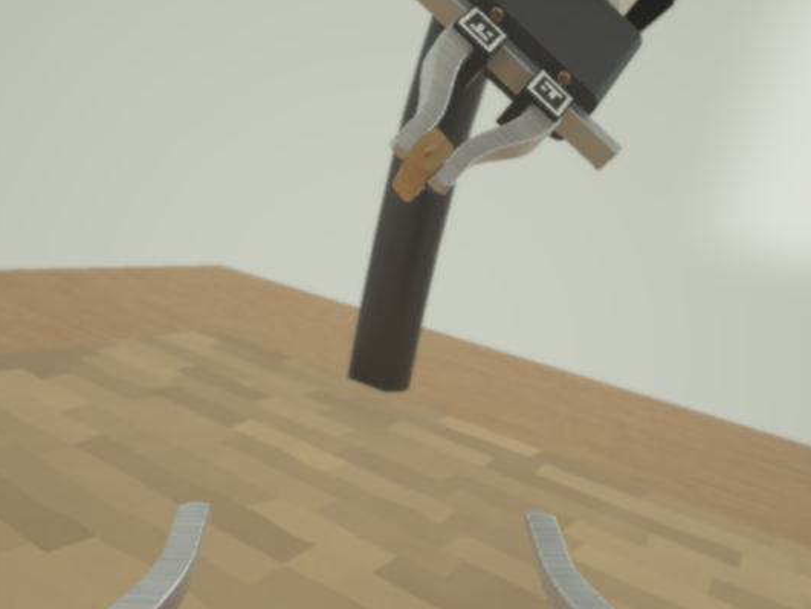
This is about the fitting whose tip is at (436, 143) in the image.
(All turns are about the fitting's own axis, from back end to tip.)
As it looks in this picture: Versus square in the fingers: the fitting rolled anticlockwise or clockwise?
clockwise
